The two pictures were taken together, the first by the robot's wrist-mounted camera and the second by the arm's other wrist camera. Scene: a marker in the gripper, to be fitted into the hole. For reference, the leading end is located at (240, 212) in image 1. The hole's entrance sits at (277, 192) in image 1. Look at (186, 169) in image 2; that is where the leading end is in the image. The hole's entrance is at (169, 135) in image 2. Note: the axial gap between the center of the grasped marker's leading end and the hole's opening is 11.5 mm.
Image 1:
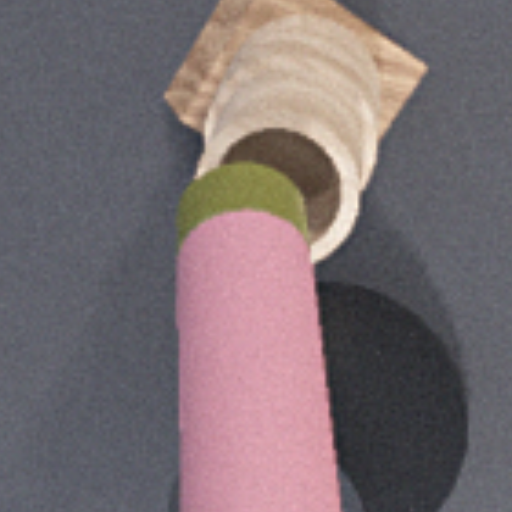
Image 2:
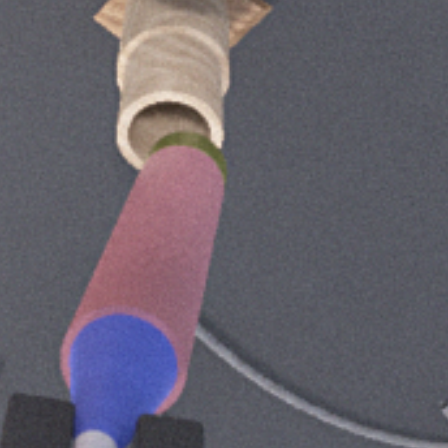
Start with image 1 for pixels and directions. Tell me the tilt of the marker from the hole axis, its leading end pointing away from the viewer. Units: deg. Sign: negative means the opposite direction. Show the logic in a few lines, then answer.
Leading end at (240, 212)
50 mm back along its center line: (257, 456)
If it were straight, that would be at (197, 349)
The difference has a component of 96.1 px away from the viewer
At about 7.47 px/mm, that's 96.1 / 7.47 = 12.9 mm
Its back end leans asin(12.9 / 50) = 15° that way, so its leading end points toward the viewer
Final answer: -15
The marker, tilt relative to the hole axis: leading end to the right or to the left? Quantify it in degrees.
12° left
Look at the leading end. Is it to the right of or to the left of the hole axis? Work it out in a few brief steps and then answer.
Leading end at (240, 212), hole at (277, 192)
Gap along the axis ≈ 11.5 mm
Pushed straight in, it lands at (248, 188)
Its miss has a component of 28.4 px to the left
Scale that way ≈ 6.57 px/mm
Offset = 28.4 / 6.57 = 4.3 mm
Final answer: Left
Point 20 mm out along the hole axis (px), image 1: (265, 235)
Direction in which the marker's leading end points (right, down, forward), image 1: [-0.06, -0.70, 0.71]
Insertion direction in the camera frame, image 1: [0.07, -0.45, 0.89]
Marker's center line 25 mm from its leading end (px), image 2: (174, 206)
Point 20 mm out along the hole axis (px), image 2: (166, 188)
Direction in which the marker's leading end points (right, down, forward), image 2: [0.17, -0.25, 0.95]
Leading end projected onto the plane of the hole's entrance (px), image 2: (187, 140)
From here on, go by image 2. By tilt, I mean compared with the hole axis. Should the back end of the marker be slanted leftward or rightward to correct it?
It should be slanted rightward.
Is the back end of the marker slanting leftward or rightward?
It slants leftward.
